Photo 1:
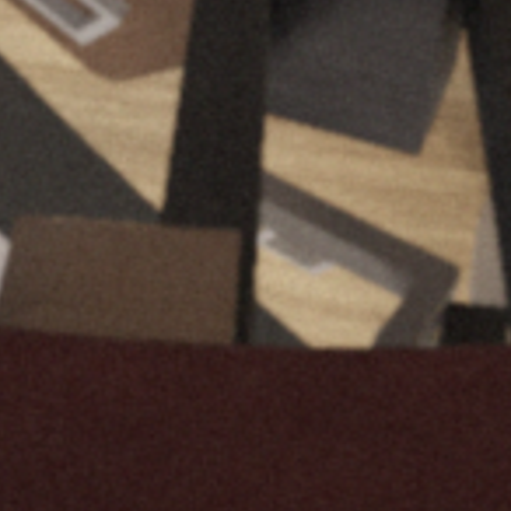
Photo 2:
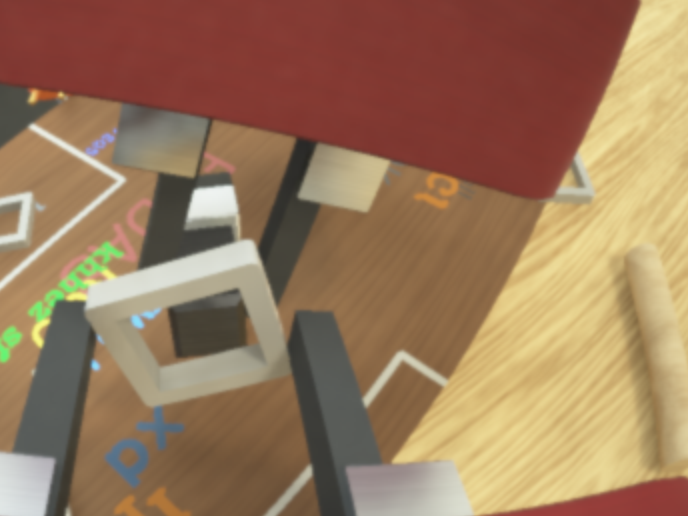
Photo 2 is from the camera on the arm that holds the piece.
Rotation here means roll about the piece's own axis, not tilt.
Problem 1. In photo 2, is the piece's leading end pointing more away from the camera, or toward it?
away
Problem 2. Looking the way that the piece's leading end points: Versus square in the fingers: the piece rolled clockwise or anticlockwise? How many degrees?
anticlockwise, 23°
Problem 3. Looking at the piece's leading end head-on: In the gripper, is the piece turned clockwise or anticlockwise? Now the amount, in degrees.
clockwise, 23°
